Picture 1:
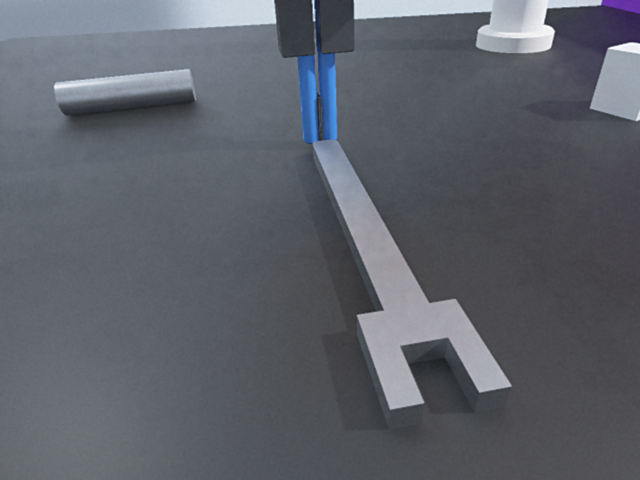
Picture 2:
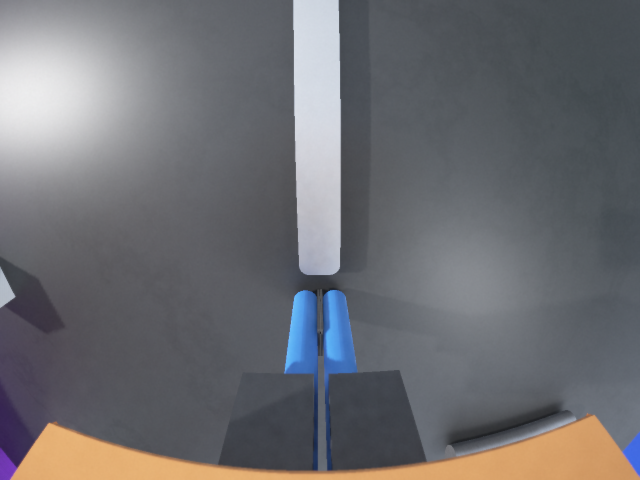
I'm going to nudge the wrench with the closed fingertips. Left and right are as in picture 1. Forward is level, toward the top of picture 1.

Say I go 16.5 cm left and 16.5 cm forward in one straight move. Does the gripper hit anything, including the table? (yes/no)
yes
